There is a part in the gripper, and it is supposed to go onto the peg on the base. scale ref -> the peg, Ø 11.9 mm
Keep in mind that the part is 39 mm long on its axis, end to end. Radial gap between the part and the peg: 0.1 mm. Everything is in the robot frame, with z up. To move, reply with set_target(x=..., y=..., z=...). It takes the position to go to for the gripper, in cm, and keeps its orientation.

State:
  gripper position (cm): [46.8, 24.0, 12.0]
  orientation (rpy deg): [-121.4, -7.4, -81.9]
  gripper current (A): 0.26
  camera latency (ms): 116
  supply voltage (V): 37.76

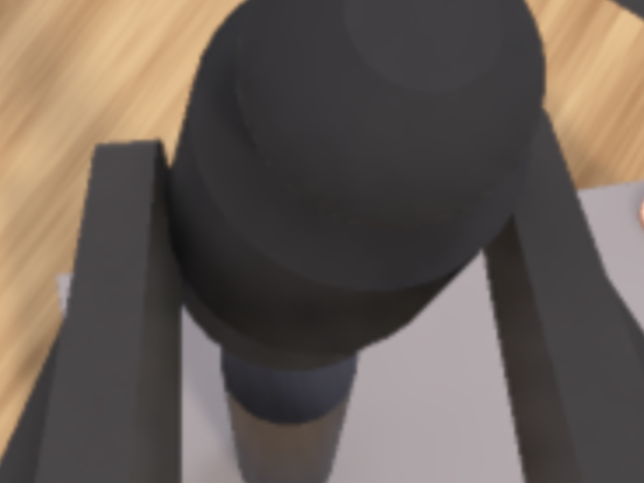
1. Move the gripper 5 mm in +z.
set_target(x=46.8, y=24.0, z=12.5)
